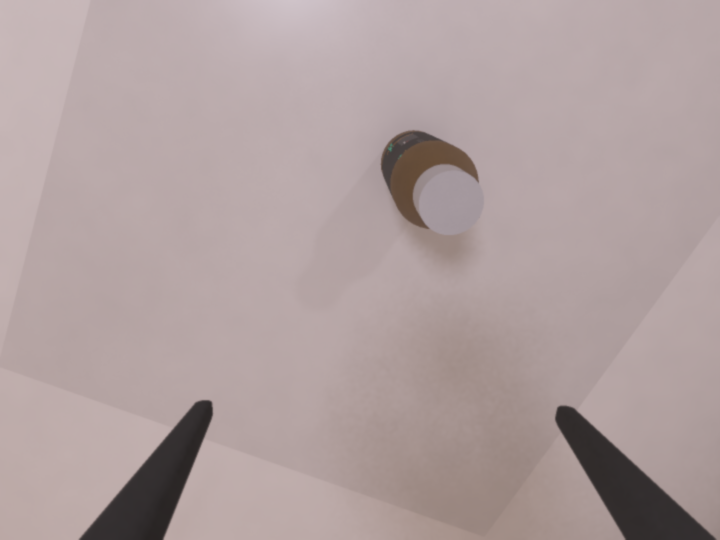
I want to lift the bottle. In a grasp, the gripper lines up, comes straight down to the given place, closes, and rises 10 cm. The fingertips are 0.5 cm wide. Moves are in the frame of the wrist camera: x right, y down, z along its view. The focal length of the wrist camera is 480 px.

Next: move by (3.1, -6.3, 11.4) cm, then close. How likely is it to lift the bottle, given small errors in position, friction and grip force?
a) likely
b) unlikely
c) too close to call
a

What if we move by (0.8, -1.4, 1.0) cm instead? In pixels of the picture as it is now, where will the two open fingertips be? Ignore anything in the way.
(259, 337) and (570, 343)

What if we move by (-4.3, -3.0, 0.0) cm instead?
(8, 269) and (356, 278)

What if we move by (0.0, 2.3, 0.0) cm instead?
(212, 518) and (555, 521)

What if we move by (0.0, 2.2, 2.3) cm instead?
(240, 466) and (520, 469)

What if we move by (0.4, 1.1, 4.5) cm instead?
(269, 402) and (508, 405)

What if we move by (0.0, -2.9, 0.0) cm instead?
(212, 271) and (555, 280)
